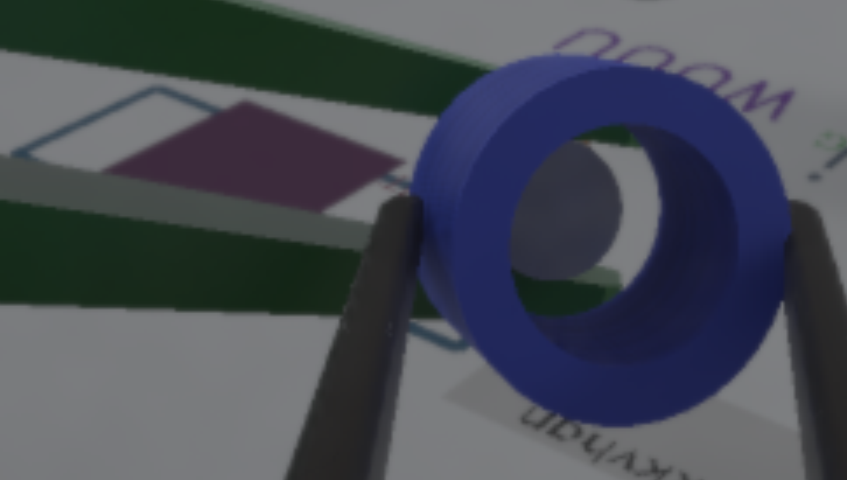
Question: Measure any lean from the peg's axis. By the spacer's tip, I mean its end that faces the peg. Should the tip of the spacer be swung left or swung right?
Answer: It should be swung right.

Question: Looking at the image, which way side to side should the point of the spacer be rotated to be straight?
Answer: Right
